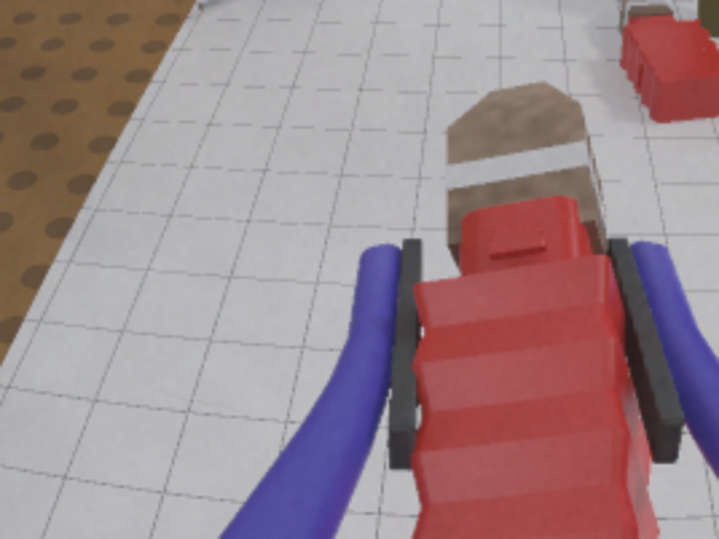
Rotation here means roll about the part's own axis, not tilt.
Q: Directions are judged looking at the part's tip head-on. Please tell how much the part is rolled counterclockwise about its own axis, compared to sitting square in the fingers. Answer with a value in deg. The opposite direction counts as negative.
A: -15
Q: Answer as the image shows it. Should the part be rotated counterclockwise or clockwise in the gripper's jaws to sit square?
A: Clockwise
